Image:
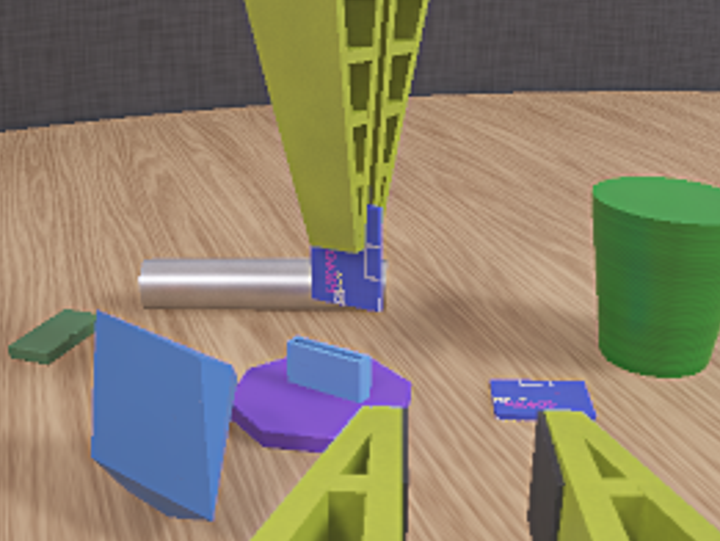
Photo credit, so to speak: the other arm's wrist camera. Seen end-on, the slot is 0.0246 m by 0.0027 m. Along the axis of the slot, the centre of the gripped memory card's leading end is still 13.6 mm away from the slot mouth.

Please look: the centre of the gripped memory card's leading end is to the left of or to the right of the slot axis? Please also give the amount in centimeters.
0.6 cm right
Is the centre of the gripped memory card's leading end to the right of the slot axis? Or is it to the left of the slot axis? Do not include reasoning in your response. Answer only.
right
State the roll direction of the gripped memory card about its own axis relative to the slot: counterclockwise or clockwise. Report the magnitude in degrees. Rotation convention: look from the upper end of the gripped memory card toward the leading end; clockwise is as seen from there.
2° counterclockwise
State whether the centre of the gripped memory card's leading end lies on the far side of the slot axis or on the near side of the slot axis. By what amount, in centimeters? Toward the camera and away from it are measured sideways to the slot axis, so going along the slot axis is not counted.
0.3 cm to the far side
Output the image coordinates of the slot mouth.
[327, 348]
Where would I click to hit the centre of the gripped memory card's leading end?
[346, 304]
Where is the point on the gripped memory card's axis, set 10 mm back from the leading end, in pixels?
[346, 273]
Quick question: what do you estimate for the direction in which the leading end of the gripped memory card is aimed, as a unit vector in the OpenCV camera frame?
[-0.01, 0.91, 0.42]
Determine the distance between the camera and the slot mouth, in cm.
30.3 cm
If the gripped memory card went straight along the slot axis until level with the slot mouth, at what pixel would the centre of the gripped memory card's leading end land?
[347, 345]
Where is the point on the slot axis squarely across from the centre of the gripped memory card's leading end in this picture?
[327, 307]
